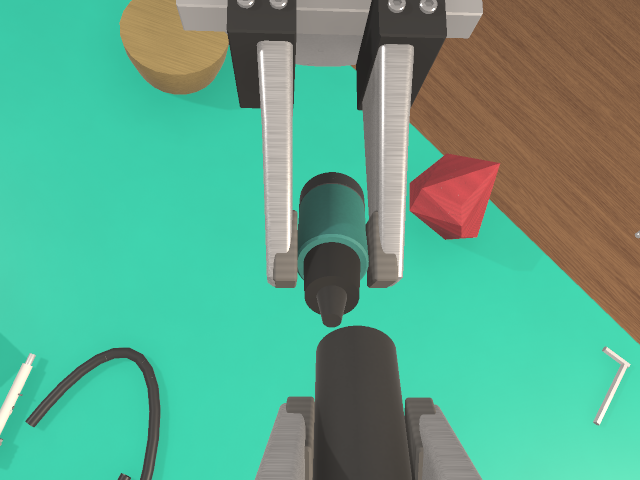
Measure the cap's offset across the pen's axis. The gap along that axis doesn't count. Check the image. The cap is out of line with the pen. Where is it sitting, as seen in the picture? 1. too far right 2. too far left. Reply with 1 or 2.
1

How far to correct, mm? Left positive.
5.6 mm

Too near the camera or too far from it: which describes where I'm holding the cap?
Too far from it.

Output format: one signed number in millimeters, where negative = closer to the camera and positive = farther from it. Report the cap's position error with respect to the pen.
9.8

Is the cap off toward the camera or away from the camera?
away from the camera
